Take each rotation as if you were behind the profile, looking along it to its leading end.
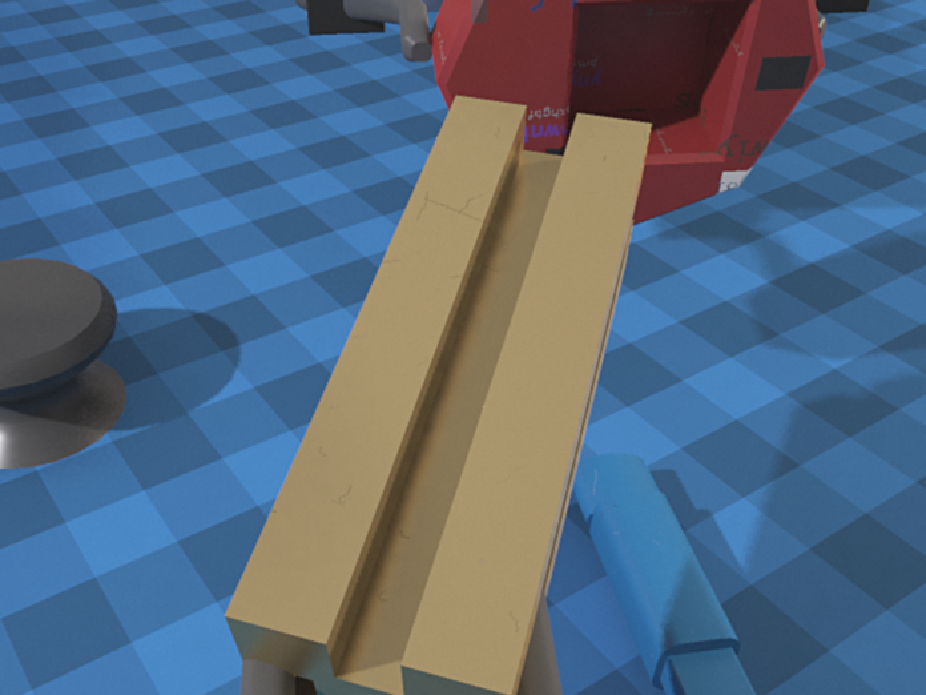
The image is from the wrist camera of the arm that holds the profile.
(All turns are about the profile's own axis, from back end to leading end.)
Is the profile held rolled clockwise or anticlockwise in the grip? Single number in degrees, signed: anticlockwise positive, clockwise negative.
+1
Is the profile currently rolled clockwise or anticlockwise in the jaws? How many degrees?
1 degree anticlockwise
